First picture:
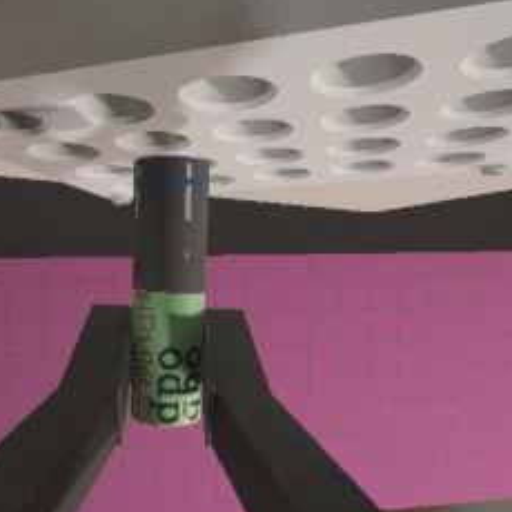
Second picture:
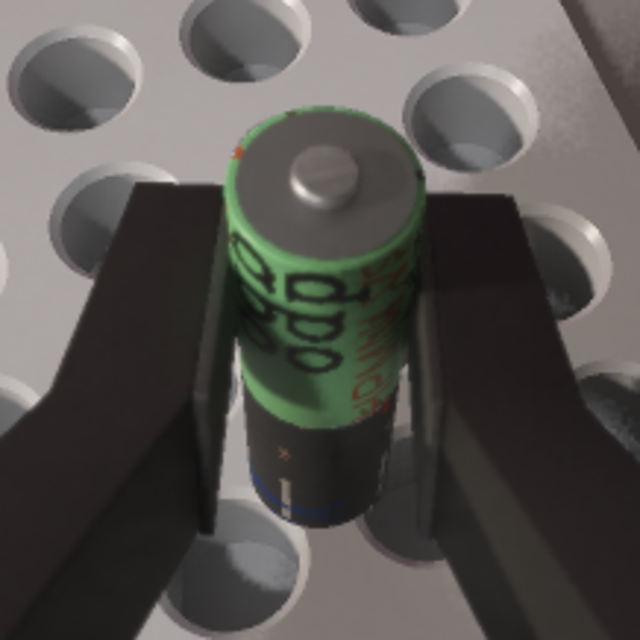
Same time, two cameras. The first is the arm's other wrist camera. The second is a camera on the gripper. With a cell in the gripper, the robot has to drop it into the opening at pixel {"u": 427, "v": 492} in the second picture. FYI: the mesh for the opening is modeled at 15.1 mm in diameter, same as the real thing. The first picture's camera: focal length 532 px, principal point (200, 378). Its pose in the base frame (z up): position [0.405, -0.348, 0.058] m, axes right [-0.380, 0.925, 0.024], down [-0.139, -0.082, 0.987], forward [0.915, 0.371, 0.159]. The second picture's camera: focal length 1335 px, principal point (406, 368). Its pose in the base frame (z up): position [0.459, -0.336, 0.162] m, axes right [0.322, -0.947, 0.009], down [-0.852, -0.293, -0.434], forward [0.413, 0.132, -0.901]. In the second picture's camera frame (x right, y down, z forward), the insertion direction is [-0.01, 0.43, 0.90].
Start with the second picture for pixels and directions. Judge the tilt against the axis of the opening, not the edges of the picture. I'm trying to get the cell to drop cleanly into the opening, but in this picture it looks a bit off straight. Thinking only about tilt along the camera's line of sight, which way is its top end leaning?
Away from the camera
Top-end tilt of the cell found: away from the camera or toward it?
The top end is tilted 2° away from the camera.
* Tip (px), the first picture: (172, 162)
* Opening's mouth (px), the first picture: (108, 110)
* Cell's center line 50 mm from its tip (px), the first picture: (165, 417)
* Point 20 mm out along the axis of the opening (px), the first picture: (113, 222)
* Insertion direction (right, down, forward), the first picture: [-0.02, -0.99, -0.16]
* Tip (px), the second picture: (318, 465)
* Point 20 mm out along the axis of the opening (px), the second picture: (432, 420)
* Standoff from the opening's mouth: 9.3 mm
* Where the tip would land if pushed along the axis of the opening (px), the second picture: (322, 496)
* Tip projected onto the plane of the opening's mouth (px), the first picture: (170, 109)
